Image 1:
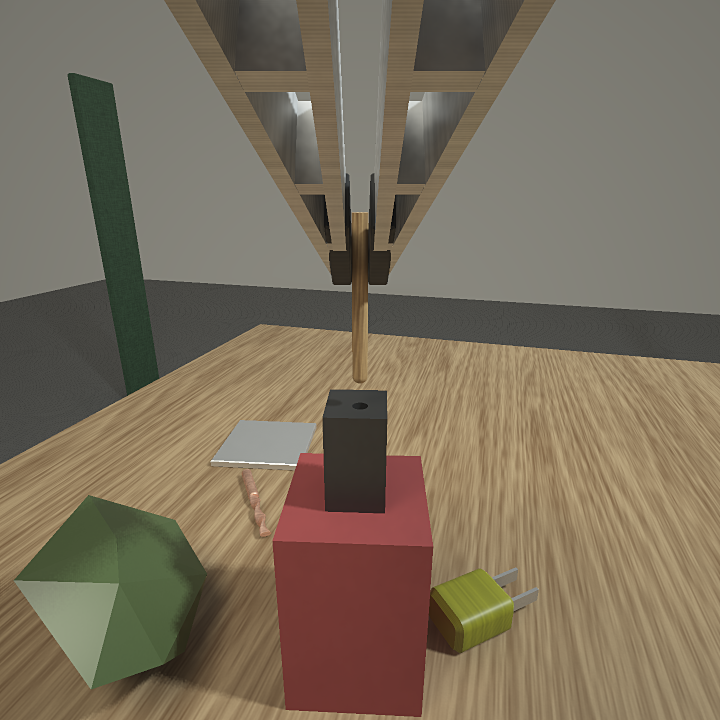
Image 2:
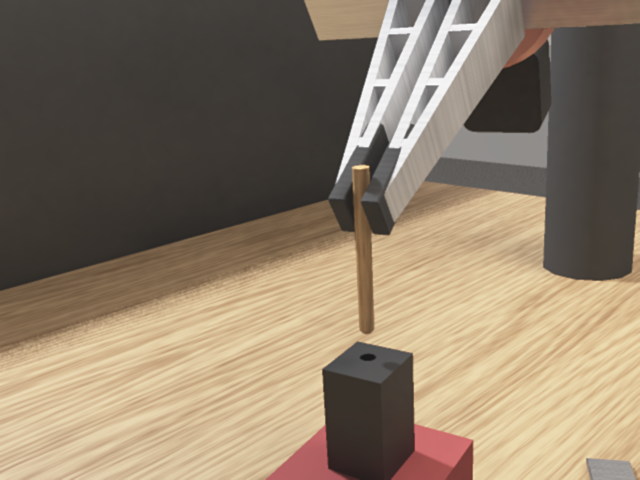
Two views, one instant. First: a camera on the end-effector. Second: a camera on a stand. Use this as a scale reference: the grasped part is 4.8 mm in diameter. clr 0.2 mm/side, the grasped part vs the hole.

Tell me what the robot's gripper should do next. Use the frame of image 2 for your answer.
It's lined up and straight, so guide it straight in.
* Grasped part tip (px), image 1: [359, 382]
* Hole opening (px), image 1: [360, 406]
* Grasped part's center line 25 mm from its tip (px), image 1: [359, 306]
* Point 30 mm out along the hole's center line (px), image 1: [360, 316]
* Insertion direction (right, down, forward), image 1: [0.00, 0.94, 0.34]
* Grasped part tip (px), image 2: [367, 333]
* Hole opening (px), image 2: [368, 357]
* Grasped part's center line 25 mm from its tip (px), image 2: [364, 256]
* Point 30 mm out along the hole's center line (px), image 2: [364, 266]
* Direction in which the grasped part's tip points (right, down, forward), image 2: [0.06, 0.96, 0.29]
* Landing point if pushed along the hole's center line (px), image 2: [368, 357]
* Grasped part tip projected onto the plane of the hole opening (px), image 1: [359, 405]
